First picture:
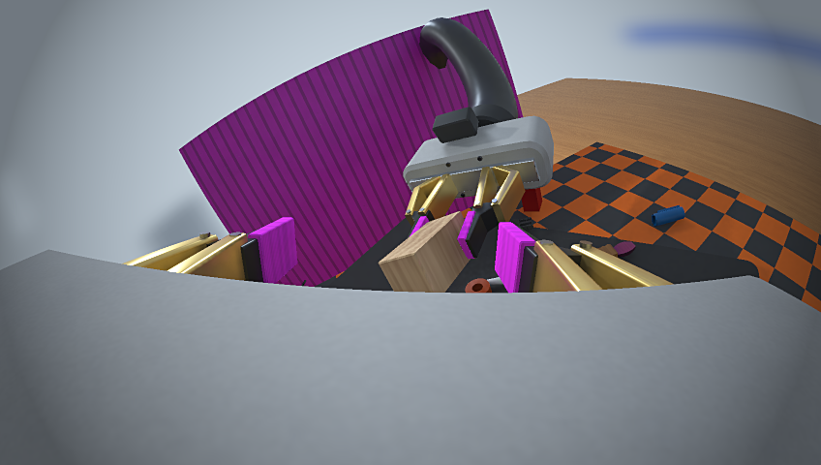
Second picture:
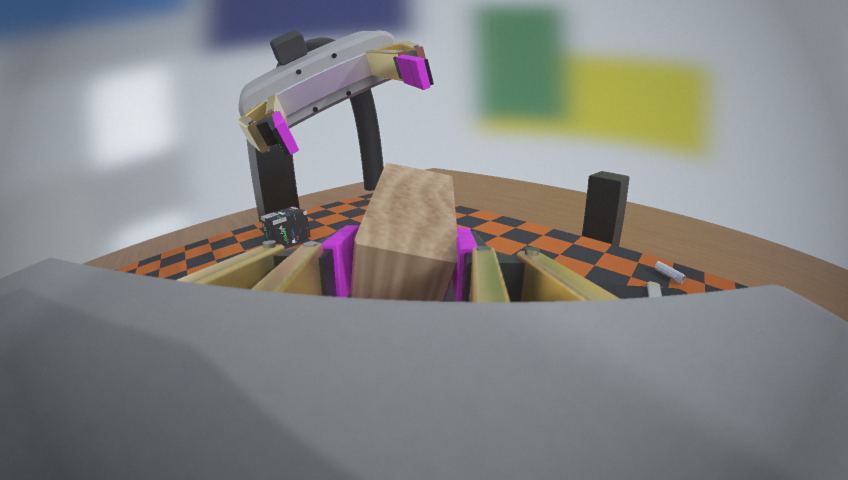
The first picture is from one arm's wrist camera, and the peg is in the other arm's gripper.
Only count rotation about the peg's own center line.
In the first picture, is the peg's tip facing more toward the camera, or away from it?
toward

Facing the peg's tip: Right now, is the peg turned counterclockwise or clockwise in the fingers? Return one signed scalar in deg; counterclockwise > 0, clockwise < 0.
12

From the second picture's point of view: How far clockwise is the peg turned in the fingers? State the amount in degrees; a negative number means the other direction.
12
